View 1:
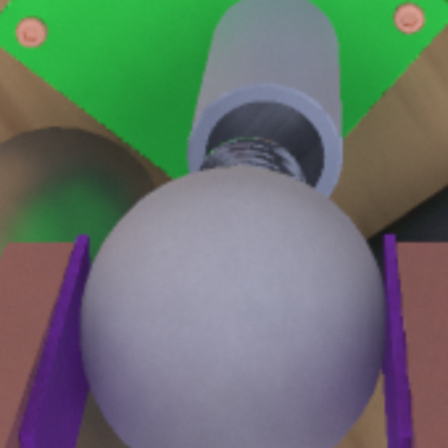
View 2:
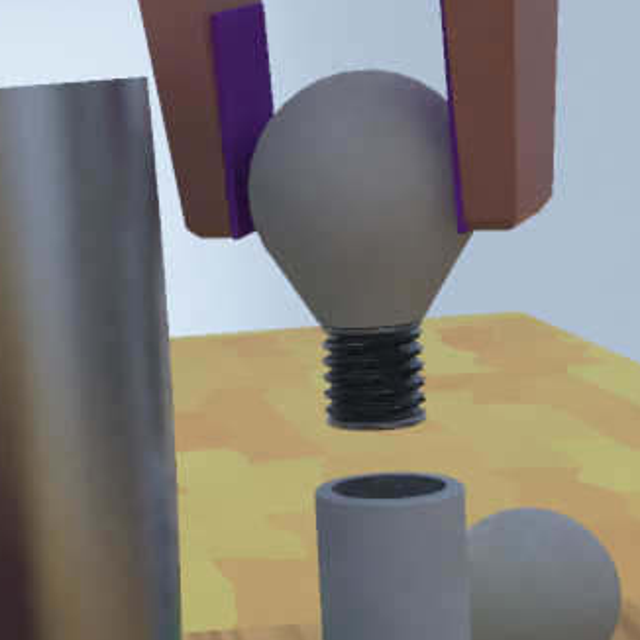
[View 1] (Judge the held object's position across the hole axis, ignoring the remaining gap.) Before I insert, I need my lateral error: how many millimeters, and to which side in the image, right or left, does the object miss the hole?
1.4 mm, left

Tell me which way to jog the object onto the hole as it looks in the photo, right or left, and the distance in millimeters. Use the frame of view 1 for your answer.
Right, 1.4 millimeters

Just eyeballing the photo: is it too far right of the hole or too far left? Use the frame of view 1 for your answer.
It's too far left.
